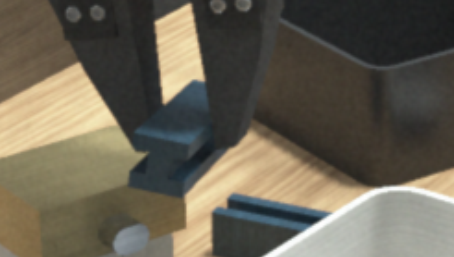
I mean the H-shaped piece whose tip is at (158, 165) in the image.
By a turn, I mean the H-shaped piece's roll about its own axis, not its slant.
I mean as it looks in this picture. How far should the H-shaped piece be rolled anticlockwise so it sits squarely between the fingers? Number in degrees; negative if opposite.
15.1
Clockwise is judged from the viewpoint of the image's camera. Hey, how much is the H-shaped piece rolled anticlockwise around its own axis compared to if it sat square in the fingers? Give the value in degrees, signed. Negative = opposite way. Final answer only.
-15.1
